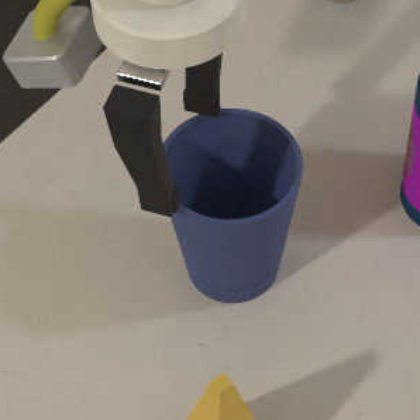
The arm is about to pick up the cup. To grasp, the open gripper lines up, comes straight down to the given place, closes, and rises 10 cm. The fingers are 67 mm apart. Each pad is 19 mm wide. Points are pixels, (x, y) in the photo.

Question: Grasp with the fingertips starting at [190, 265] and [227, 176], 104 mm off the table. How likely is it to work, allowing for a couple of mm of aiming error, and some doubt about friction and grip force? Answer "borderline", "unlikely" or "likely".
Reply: likely
